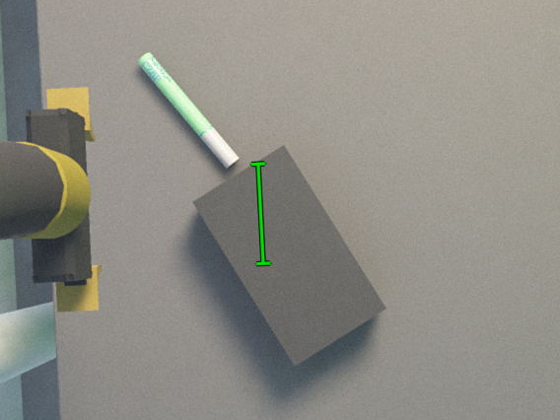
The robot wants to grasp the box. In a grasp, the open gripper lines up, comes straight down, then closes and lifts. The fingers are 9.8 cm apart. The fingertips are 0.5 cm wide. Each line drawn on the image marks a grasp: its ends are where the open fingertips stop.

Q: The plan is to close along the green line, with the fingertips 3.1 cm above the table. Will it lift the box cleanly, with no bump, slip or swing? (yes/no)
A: no
